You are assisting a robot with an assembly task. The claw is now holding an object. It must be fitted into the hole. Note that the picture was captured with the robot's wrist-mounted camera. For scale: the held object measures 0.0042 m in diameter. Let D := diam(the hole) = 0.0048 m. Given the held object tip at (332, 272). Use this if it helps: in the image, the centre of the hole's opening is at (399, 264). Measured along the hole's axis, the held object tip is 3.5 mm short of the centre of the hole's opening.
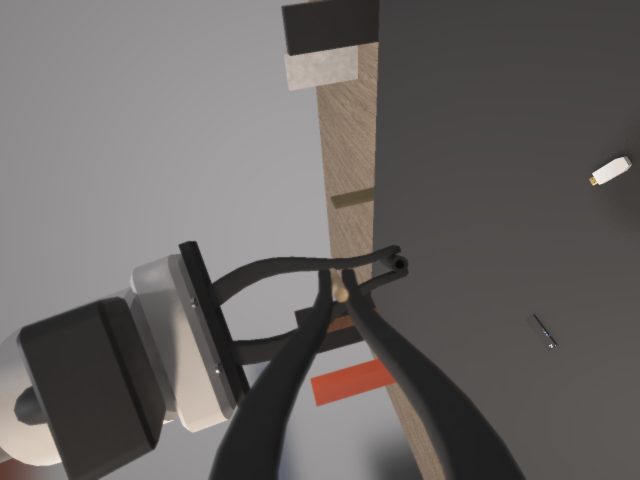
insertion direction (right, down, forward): [0.00, -0.01, 1.00]
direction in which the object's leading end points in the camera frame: [0.00, -0.01, 1.00]
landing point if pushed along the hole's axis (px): (332, 271)
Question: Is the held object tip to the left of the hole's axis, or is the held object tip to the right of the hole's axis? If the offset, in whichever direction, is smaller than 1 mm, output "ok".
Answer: left
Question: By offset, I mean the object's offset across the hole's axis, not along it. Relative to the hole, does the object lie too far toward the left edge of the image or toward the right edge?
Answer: It lies too far toward the left edge.
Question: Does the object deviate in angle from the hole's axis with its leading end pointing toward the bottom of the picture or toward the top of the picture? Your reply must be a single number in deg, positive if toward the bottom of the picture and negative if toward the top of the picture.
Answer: 0
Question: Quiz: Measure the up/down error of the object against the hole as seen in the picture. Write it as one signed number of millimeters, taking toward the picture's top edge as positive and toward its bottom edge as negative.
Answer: -3.7 mm
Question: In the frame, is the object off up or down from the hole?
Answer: down
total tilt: 0°
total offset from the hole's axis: 33.5 mm
